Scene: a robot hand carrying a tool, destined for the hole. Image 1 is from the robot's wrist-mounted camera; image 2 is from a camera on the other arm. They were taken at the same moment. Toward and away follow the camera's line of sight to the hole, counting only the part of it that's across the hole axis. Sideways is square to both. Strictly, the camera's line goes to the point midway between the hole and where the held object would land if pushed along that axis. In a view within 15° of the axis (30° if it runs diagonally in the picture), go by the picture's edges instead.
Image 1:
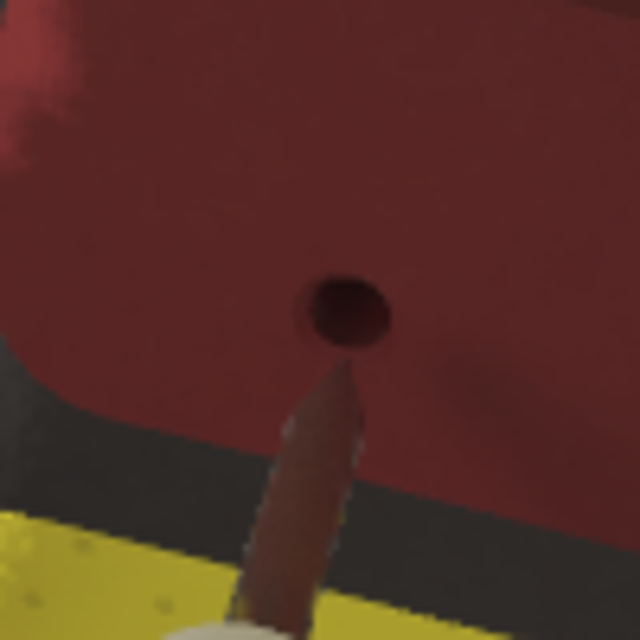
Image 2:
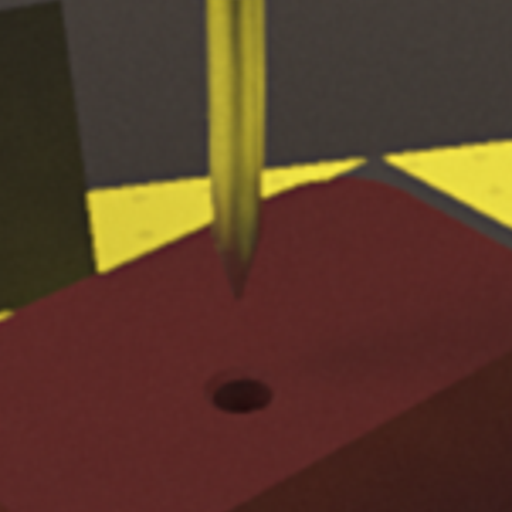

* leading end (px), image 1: (346, 364)
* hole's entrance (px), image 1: (346, 320)
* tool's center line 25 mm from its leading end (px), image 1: (270, 616)
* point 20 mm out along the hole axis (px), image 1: (260, 493)
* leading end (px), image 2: (237, 298)
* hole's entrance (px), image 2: (242, 388)
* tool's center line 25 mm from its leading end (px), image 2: (235, 44)
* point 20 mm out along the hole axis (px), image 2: (227, 206)
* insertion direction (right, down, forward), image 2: [0.04, 0.80, 0.60]
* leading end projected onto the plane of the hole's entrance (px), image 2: (243, 370)
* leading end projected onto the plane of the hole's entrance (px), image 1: (378, 298)

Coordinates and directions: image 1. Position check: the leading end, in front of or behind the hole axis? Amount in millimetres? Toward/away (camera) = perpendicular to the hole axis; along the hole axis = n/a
in front, 2.7 mm

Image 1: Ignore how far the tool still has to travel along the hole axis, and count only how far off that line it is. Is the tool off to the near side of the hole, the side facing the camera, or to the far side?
near

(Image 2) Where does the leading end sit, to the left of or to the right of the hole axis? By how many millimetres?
right, 0.3 mm

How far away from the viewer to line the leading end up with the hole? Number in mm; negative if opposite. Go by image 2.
-3.0

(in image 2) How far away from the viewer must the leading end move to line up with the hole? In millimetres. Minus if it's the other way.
-3.0
